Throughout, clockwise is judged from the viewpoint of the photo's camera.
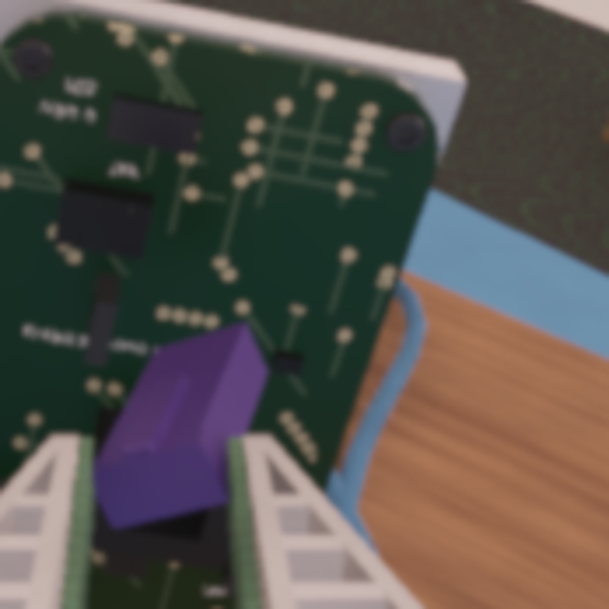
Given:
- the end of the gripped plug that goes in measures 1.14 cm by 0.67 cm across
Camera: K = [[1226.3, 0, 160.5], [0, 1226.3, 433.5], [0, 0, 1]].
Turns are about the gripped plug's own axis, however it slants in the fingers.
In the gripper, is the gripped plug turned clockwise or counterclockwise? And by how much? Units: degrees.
Counterclockwise, 25°
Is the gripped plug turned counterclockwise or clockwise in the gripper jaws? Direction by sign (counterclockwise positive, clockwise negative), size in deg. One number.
25
